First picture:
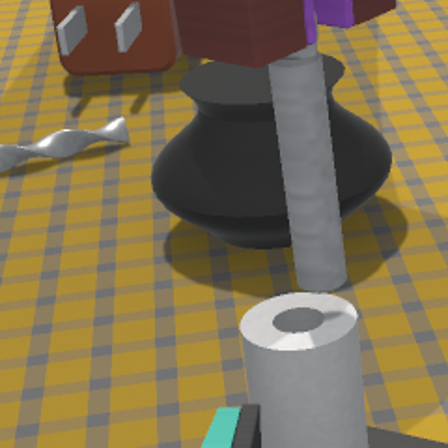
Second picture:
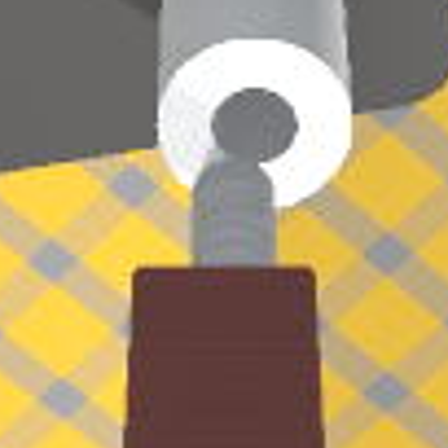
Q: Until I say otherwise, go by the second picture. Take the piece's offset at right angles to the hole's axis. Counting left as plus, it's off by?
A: 1.4 mm
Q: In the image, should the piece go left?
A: No
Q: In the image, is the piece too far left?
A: Yes
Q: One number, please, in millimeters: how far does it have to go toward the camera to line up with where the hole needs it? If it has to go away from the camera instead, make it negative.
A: +2.9 mm
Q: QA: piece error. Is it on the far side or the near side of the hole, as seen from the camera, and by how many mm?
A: Far side, 2.9 mm
